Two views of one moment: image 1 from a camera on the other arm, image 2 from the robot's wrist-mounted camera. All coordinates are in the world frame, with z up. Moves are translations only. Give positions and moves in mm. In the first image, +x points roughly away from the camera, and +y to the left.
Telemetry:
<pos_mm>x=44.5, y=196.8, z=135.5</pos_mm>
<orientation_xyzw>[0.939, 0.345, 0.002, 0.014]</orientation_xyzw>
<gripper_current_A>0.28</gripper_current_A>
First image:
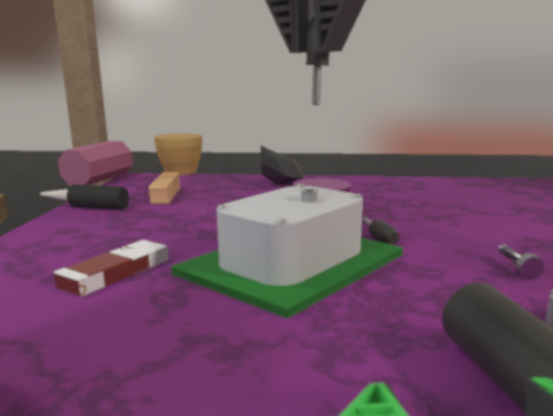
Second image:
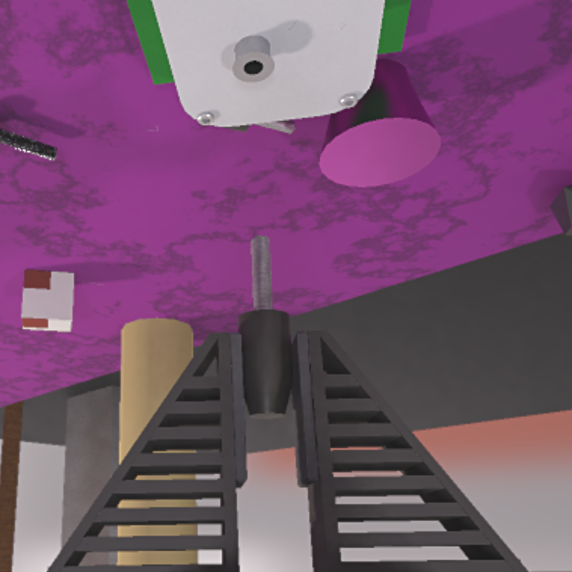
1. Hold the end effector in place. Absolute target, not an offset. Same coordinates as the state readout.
x=44.5, y=196.8, z=135.5
